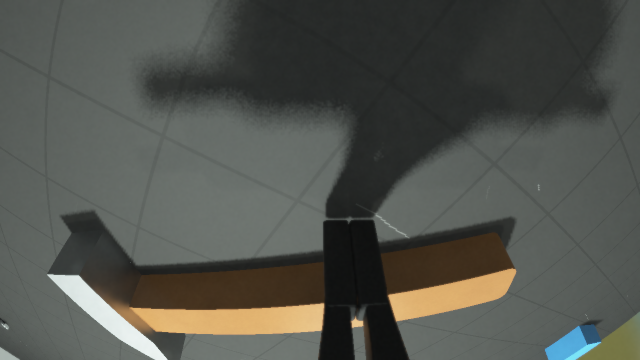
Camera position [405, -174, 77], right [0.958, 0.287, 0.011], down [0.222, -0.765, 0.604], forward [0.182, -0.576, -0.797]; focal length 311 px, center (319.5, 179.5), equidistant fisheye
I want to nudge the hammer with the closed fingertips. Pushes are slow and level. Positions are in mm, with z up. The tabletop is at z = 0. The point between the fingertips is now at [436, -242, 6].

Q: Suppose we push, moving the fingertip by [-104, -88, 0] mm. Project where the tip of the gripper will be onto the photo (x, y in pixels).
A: [106, 291]

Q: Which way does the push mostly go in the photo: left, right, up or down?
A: left

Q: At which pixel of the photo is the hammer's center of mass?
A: [138, 305]

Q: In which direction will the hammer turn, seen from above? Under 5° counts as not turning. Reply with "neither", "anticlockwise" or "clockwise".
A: anticlockwise

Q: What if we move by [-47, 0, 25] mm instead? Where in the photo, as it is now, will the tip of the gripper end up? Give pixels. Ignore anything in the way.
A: [180, 260]

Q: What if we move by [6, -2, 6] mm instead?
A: [366, 248]
